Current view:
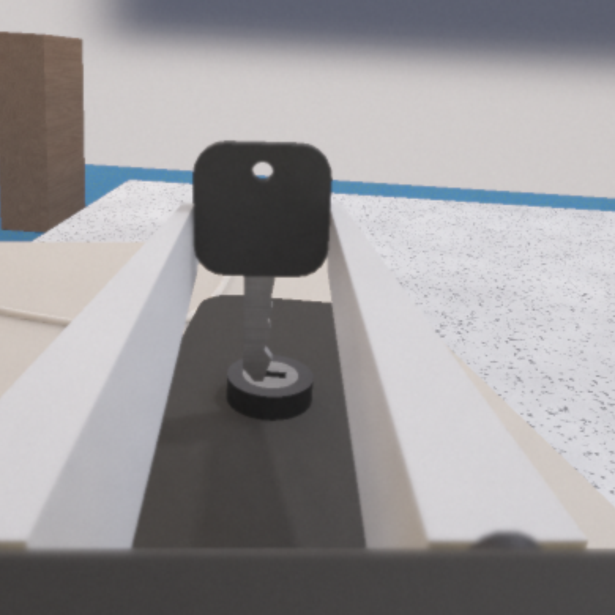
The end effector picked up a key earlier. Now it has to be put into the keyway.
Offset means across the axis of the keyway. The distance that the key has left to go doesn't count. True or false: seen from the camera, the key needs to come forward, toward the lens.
False
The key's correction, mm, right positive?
2.6 mm
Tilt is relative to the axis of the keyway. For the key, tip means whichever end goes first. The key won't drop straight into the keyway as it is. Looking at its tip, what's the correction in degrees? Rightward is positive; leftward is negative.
-2°
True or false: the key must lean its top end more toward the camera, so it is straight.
False
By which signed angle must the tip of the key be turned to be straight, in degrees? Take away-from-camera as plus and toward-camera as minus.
-3°
